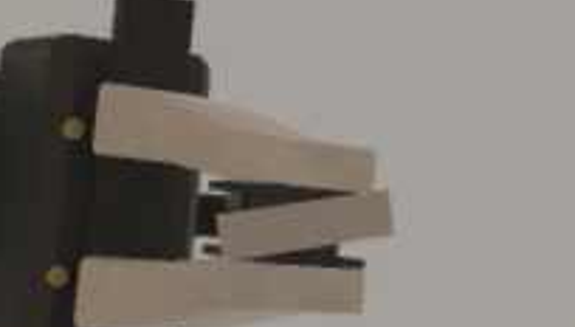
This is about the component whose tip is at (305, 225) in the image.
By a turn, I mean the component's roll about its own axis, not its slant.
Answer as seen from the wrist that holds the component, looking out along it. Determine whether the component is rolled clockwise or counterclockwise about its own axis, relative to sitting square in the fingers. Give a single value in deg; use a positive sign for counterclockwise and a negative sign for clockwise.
-14

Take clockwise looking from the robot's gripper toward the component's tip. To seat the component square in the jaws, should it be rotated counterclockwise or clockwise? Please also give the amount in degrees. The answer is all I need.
counterclockwise, 14°
